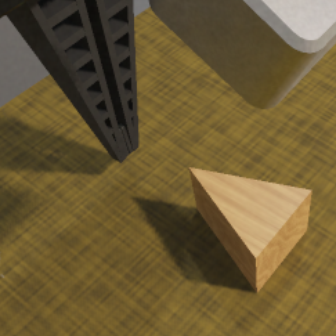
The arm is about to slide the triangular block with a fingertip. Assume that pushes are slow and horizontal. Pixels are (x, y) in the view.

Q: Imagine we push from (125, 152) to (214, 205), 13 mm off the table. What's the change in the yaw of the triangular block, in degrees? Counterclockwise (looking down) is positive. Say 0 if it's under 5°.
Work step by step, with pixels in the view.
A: In the view, it goes mostly right.
The center of mass is at (252, 224).
The push's line passes through the center of mass.
Pushing right, through the center of mass, slides it with almost no turn.
Answer: 0
